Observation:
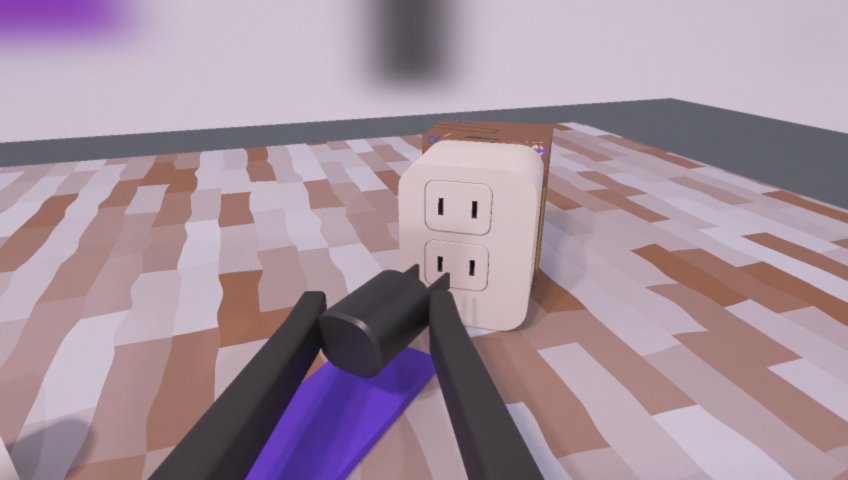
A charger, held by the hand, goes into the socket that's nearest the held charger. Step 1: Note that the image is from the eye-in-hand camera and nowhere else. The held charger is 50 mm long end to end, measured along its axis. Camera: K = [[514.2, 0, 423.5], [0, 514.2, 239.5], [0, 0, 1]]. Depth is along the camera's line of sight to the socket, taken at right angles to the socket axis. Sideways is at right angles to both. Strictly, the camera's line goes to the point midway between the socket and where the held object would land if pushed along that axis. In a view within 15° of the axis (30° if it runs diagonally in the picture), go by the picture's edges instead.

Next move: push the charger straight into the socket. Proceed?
Not yet. Tilt the charger's back end 14° right and 7° towards the camera, pivoting on its tip. Move the charger 6.0 mm right and 1.4 mm away from the camera. Then guide it straight in.

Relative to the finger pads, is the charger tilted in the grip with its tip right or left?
right

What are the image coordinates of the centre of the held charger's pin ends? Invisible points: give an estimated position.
(433, 275)

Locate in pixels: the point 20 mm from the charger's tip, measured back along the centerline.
(402, 300)

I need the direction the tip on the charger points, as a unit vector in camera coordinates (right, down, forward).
[0.52, -0.36, 0.78]

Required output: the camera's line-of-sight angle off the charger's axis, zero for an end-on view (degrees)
40

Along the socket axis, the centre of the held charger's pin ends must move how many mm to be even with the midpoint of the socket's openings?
16.4 mm

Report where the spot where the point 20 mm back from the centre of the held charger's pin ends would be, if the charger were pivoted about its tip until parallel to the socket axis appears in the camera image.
(417, 303)

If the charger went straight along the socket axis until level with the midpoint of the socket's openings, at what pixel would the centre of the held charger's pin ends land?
(443, 256)
